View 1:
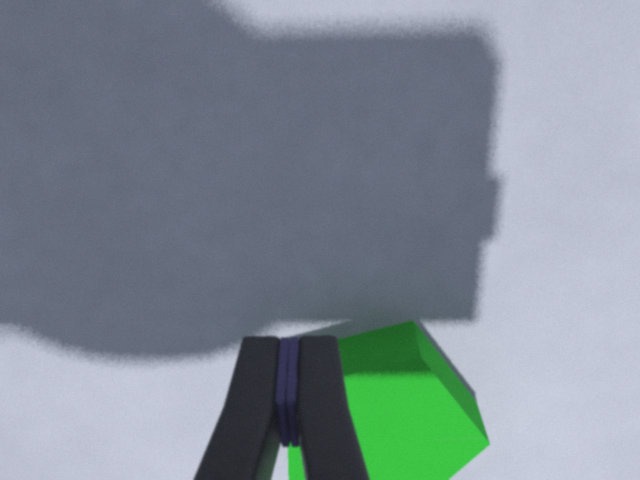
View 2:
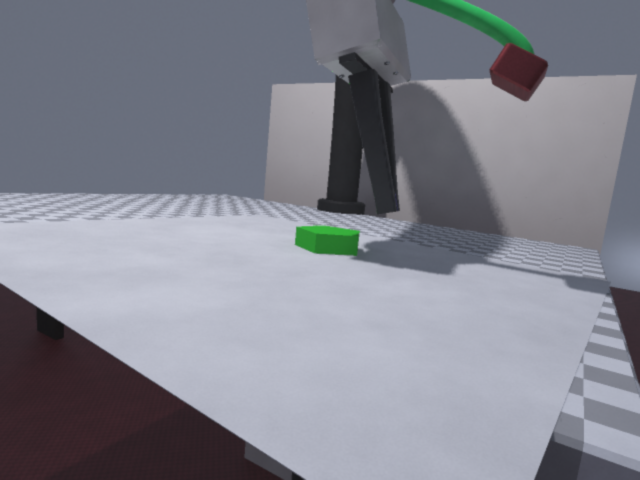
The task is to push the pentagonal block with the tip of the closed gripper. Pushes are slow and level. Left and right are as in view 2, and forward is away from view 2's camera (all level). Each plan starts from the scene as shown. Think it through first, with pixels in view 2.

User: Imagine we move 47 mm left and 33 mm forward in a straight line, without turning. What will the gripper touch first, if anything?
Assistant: Path of the gripper's tip: [388, 212] to [336, 205]
Height above the table: 39 mm to 39 mm
Nothing is in the way.
Answer: Nothing

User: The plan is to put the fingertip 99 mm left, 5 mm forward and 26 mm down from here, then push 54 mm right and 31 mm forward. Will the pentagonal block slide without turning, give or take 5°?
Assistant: Center of mass: [330, 239]
Path: [280, 229] to [336, 230]
Looking along the push, its line passes 30 mm left of the center of mass.
Pushing on the left turns it clockwise.
Answer: No

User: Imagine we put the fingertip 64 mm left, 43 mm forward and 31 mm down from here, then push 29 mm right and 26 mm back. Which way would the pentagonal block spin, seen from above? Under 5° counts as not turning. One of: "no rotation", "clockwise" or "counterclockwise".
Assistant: Center of mass: [330, 239]
Path: [316, 233] to [346, 239]
Looking along the push, its line passes 25 mm left of the center of mass.
Pushing on the left turns it clockwise.
Answer: clockwise

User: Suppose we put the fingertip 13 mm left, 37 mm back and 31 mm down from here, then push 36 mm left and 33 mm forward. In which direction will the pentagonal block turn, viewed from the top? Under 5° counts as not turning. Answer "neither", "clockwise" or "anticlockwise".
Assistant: Center of mass: [330, 239]
Path: [376, 251] to [332, 240]
The line of the push goes through the center of mass.
That leaves almost no lever to turn it.
Answer: neither
